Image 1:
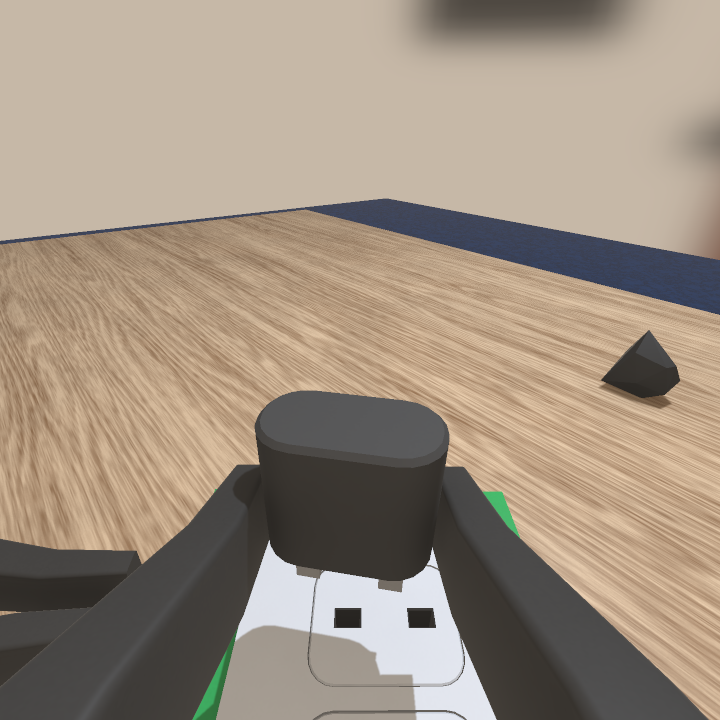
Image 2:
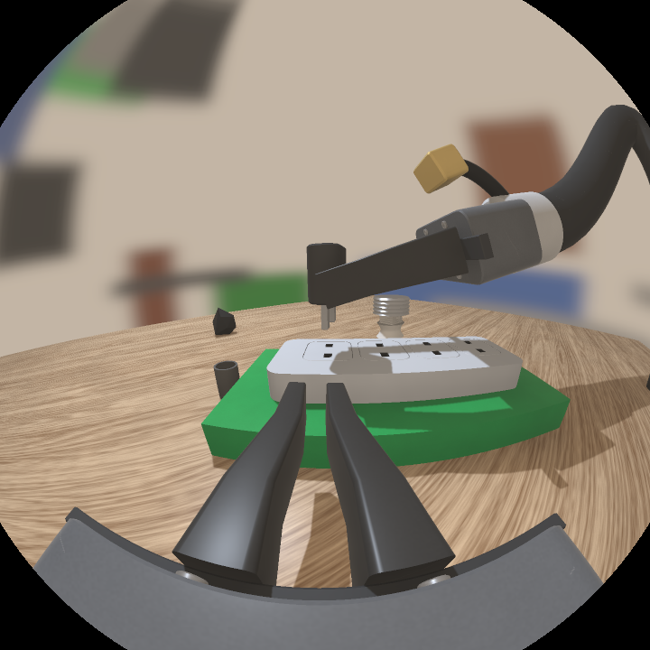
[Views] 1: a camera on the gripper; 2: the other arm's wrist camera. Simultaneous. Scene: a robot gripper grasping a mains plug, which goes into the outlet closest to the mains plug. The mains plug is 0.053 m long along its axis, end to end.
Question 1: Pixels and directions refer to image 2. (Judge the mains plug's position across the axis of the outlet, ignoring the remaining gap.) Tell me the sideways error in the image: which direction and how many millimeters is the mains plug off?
Right, 1 mm

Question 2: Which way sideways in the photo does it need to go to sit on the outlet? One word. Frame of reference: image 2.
left

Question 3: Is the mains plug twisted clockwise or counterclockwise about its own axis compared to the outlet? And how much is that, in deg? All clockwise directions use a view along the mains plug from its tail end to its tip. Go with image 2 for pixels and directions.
Clockwise, 10 degrees

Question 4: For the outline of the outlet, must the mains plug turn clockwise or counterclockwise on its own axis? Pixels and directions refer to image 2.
Counterclockwise

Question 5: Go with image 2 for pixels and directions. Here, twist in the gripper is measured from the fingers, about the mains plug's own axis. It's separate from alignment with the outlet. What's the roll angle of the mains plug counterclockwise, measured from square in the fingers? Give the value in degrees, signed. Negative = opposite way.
-10

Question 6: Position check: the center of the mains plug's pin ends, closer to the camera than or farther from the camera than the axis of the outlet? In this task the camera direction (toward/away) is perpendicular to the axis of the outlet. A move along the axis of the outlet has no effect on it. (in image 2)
Closer

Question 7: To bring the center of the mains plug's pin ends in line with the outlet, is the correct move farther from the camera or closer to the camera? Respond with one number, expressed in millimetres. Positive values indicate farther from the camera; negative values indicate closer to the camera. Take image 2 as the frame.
11
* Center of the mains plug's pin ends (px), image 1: (349, 577)
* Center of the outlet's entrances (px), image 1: (384, 617)
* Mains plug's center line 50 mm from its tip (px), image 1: (351, 431)
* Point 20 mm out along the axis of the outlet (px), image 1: (388, 576)
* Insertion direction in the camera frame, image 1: [-0.03, 0.87, 0.49]
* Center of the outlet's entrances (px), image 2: (328, 350)
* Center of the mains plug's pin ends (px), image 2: (329, 325)
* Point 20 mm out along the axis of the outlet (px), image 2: (328, 323)
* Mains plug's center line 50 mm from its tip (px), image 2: (327, 250)
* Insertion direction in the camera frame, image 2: [0.02, 0.97, 0.23]
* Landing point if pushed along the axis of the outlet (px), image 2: (329, 354)
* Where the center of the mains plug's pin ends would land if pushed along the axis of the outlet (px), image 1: (349, 622)

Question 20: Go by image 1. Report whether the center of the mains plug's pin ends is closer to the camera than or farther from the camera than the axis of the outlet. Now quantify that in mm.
Closer, 2 mm

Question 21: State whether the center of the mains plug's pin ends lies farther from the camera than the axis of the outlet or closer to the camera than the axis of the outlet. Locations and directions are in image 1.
Closer
